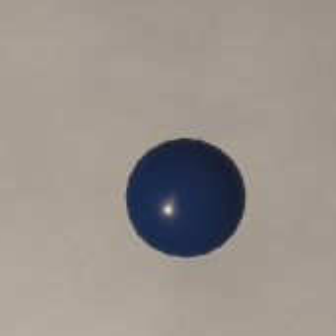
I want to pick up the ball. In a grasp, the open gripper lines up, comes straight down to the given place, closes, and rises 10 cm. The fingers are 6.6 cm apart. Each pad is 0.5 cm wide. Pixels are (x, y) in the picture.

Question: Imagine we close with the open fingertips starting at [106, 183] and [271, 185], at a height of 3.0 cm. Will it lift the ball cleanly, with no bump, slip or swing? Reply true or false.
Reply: true
